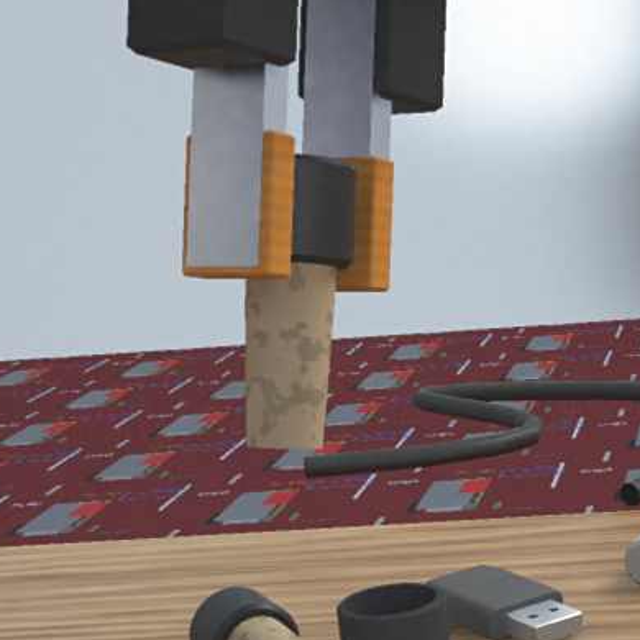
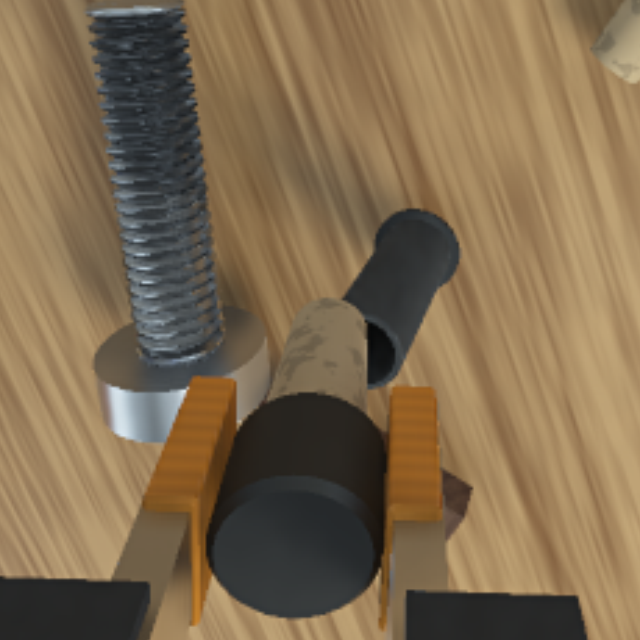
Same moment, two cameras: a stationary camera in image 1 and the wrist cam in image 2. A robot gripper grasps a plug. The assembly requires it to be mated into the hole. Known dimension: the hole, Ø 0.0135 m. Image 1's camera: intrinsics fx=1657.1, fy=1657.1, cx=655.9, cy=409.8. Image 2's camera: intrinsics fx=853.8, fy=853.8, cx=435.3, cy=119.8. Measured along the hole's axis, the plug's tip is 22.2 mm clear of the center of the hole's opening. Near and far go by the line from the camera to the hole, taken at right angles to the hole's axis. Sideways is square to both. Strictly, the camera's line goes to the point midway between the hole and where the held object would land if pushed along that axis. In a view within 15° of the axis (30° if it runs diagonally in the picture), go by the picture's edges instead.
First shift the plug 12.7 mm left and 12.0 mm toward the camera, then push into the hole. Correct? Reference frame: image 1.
No. That move goes the wrong way. Swing the plug's back end 9.1 degrees left and 11.4 degrees toward the camera, pivoting on its leading end. Move the plug 12.7 mm right and 12.0 mm toward the camera. Then guide it straight in.
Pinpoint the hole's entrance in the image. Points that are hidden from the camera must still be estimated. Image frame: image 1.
x=390, y=599
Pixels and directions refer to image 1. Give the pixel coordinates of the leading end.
x=284, y=447
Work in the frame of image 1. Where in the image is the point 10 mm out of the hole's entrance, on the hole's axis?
x=383, y=535
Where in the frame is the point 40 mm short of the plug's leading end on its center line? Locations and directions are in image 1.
x=294, y=182
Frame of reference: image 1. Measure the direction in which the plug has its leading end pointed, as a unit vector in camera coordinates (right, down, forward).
[-0.04, 1.00, 0.00]
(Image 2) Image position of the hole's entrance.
x=359, y=351
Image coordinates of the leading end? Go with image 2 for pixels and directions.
x=329, y=331
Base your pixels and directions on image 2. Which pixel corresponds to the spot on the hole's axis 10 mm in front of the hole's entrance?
x=341, y=383
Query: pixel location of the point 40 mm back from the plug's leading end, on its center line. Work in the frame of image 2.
x=297, y=533
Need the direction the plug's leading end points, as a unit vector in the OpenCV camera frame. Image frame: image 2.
[-0.04, -0.30, 0.95]
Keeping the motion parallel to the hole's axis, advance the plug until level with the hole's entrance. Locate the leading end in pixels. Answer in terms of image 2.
x=371, y=266
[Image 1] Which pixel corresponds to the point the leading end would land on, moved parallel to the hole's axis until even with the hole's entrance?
x=302, y=587
